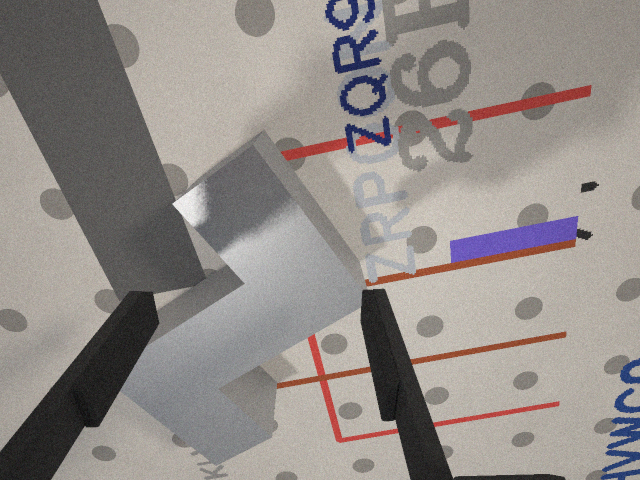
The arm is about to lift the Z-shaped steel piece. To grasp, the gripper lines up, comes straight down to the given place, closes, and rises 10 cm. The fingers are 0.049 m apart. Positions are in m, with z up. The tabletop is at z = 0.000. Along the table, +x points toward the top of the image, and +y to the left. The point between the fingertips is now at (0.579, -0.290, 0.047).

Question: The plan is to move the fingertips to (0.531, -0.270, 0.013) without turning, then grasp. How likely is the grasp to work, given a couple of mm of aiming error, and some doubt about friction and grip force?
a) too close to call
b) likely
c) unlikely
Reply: c

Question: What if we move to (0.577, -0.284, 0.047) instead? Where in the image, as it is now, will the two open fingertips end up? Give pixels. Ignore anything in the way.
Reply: (133, 314) and (336, 312)

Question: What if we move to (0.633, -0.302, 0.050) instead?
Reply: (161, 57) and (442, 60)

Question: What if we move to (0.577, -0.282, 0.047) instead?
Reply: (123, 314) and (327, 311)

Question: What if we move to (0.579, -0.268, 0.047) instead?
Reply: (62, 308) and (269, 306)

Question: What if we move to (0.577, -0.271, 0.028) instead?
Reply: (116, 277) and (287, 276)
